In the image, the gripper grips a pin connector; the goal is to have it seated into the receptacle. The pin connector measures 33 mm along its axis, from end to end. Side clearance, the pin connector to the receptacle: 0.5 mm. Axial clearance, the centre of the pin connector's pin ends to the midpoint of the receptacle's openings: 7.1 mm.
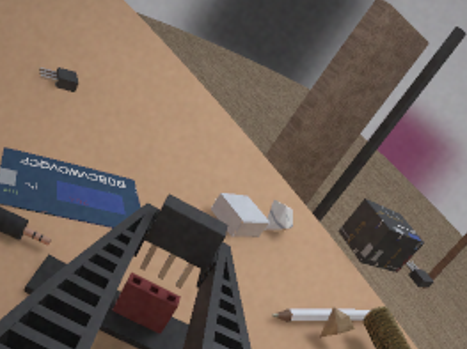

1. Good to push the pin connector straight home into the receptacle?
Yes. It's lined up and straight, so slide it straight in.
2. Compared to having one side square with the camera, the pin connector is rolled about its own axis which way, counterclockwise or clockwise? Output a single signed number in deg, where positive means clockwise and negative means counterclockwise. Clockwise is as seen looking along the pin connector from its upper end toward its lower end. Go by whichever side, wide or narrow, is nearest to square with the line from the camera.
-6
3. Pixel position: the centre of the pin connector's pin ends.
[160, 277]
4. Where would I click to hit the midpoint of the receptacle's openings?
[154, 289]
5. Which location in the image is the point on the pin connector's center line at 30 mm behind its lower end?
[193, 220]
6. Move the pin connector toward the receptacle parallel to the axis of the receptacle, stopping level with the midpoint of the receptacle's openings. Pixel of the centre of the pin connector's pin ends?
[153, 288]
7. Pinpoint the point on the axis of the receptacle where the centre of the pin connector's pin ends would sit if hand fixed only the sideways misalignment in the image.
[161, 277]
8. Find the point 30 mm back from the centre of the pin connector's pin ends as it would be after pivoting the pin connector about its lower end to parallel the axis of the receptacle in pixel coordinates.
[194, 220]
